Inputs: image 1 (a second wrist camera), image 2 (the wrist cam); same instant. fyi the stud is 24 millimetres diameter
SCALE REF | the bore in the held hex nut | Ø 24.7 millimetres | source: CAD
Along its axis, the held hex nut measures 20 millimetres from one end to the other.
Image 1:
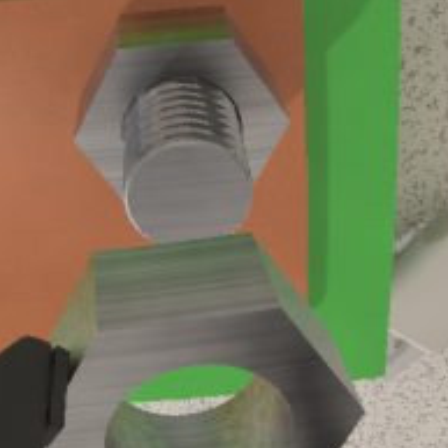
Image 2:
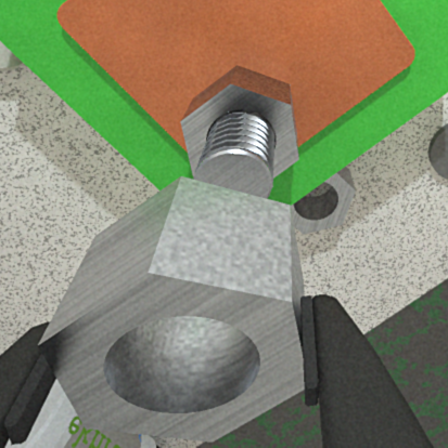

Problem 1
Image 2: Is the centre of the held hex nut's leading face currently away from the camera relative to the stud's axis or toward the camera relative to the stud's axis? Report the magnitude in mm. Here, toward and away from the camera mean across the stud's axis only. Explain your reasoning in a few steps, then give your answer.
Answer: Image 2: leading end at [206, 258], stud at [232, 185]
Image 1: leading end at [182, 351], stud at [188, 198]
Let g be the gap along the axis, d the offset away from image 2's camera, and s the offset to the right in image 2
s ≈ -2.6 mm
In image 2 it looks 14.8 mm out along the axis: 0.57 g + 0.82 d + 0.01 s = 14.8
In image 1 it looks 23.0 mm out along the axis: 0.52 g - 0.53 d - 0.67 s = 23.0
Solving: g = 34.7 mm, d = -6.1 mm
Final answer: Toward, 6.1 mm
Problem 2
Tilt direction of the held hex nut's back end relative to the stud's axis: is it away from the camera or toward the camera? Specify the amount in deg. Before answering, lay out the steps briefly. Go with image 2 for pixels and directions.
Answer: If it were straight, the held hex nut would be seen about 44° from end-on
It's seen about 50° from end-on
Its back end leans 50 - 44 = 6° away from the camera, so its leading end points toward the camera
Final answer: Away, 6 degrees
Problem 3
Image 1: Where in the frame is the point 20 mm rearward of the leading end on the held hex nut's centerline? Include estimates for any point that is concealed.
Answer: [199, 437]
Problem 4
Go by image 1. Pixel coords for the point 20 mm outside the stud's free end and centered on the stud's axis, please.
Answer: [195, 263]
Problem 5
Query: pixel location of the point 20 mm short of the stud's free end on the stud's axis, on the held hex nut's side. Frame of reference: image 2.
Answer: [223, 234]
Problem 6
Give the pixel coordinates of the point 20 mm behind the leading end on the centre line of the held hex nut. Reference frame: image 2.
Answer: [184, 365]
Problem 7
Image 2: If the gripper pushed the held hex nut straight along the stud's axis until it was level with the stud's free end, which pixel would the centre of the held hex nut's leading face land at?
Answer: [227, 166]
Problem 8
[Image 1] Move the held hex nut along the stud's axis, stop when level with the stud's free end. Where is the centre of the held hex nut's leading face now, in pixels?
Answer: [174, 227]
